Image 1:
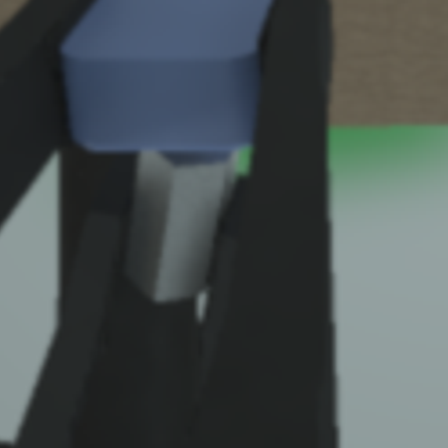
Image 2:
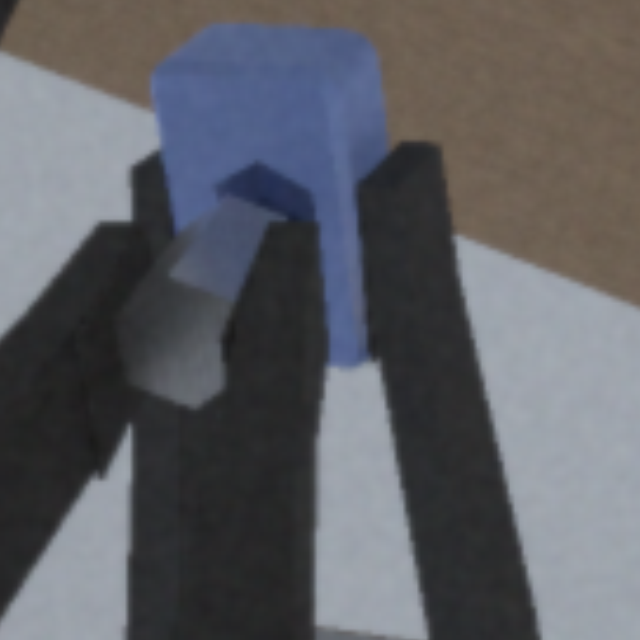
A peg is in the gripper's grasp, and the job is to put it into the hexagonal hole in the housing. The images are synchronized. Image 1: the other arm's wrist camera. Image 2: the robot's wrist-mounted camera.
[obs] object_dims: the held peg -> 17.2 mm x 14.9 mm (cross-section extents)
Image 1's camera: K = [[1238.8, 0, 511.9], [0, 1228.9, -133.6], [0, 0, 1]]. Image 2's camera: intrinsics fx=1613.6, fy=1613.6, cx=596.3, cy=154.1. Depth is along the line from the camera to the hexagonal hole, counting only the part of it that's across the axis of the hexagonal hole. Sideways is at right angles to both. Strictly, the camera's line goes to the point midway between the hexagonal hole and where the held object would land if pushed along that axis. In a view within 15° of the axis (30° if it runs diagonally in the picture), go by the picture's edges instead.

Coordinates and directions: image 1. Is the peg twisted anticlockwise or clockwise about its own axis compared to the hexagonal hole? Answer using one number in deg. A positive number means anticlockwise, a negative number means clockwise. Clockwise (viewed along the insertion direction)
5

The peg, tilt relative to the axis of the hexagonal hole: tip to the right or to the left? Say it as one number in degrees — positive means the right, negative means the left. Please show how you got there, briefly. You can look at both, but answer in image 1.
Tip at (193, 135)
30 mm back along its center line: (173, 260)
If it were straight, that would be at (206, 282)
The difference has a component of 32.1 px to the left
At about 5.78 px/mm, that's 32.1 / 5.78 = 5.6 mm
Its rear end leans asin(5.6 / 30) = 11° that way, so its tip points to the right
So: 11

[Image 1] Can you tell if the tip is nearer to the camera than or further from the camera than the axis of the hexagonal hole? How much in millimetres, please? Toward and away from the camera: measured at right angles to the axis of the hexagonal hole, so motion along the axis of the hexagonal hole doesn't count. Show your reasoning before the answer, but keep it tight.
Image 1: tip at (193, 135), hexagonal hole at (196, 73)
Image 2: tip at (240, 253), hexagonal hole at (266, 215)
Let g be the gap along the axis, d the offset away from image 1's camera, and s the offset to the right in image 1
s ≈ -1.4 mm
In image 1 it looks 10.4 mm out along the axis: 0.9 g - 0.44 d = 10.4
In image 2 it looks 0.8 mm across the axis (right is positive): -0.46 d - 0.89 s = 0.8
Solving: g = 12.0 mm, d = 1.0 mm
So: 1.0 mm further

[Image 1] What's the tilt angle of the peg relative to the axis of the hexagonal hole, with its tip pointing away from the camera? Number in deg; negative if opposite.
-13
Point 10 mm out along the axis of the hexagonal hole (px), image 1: (201, 126)
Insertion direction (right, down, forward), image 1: [0.00, -0.95, -0.30]
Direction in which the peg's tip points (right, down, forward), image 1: [0.24, -0.86, -0.45]
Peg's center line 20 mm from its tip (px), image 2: (205, 306)
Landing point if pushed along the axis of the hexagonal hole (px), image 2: (276, 213)
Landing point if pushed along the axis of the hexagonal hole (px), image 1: (187, 72)
